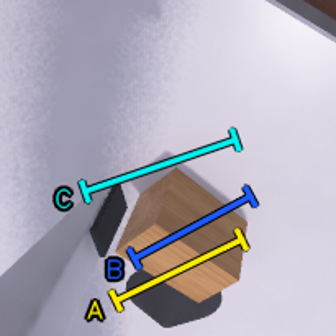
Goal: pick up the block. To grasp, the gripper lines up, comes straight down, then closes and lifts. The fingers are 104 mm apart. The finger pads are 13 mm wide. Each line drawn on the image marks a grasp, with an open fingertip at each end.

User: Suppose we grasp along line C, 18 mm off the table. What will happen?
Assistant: The fingers miss it, and close on air.
